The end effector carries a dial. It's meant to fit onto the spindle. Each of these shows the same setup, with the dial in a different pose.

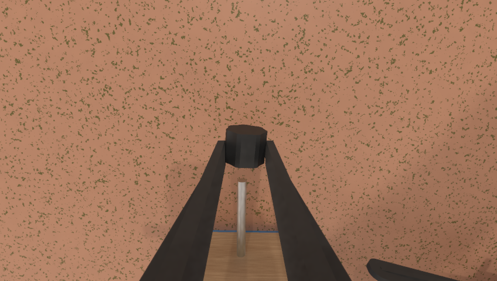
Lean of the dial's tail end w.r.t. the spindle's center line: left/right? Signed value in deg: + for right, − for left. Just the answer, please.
+3

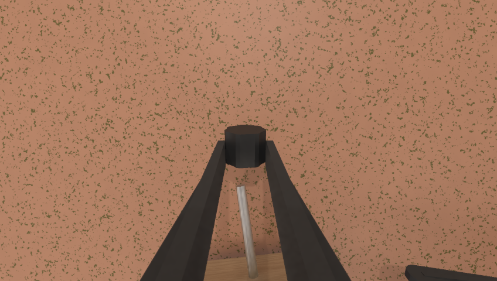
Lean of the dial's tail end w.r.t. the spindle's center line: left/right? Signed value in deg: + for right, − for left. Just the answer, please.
+7

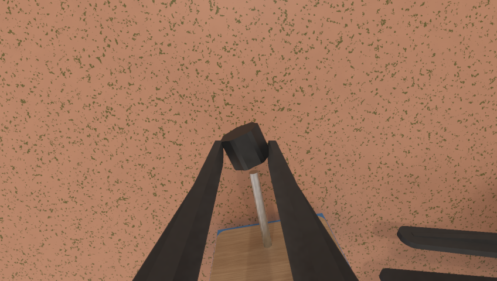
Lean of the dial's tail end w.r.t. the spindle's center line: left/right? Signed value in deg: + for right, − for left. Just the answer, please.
-14

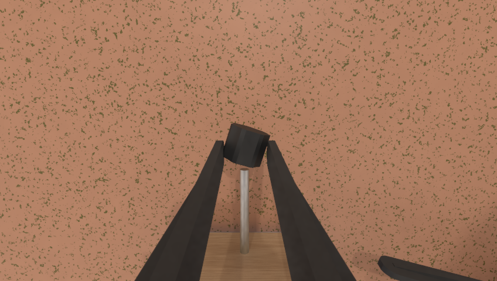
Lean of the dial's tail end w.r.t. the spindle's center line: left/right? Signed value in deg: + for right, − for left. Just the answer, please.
+18

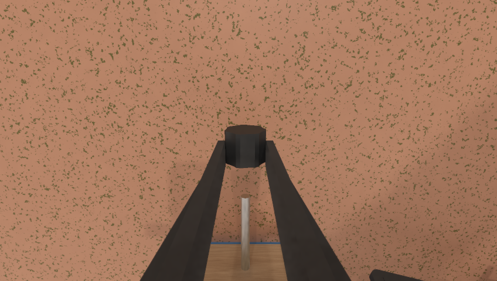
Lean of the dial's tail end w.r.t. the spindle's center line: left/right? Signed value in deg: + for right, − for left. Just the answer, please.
0

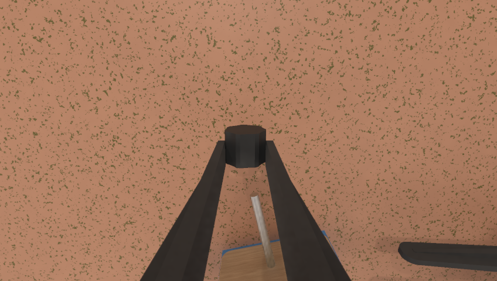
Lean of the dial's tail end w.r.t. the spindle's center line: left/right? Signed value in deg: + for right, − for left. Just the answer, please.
+13

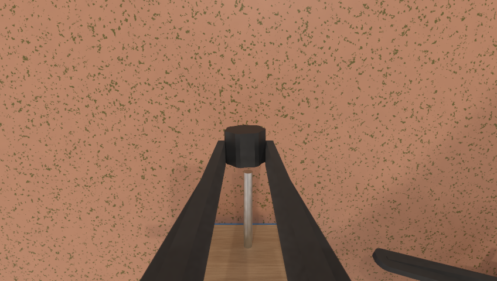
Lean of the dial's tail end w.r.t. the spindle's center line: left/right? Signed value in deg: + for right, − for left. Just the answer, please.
-1

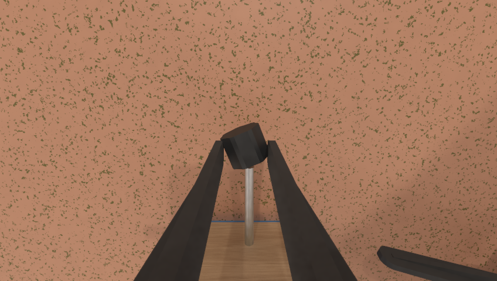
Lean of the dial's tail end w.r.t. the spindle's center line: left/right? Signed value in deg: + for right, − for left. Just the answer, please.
-22
